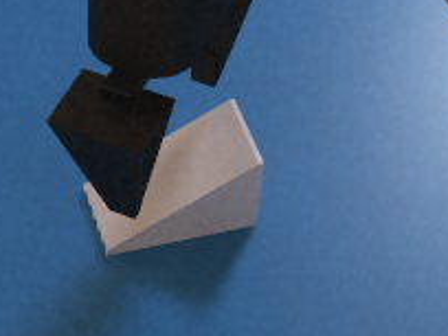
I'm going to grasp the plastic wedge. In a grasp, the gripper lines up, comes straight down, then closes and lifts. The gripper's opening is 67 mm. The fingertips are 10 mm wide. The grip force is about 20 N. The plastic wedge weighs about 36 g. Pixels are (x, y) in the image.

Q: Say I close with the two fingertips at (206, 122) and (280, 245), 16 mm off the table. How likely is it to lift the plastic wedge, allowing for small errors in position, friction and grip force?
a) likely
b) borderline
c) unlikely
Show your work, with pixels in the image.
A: Way in: clear.
The fingers overlap it by 18 mm from their tips.
Width at the pads: 35 mm
Once gripped, the pads press on it about 5° from head-on.
Weight: about 36 g
Center of mass: (191, 182), 18 mm horizontally from the middle of where it's gripped
The pads can hold that.
Answer: a
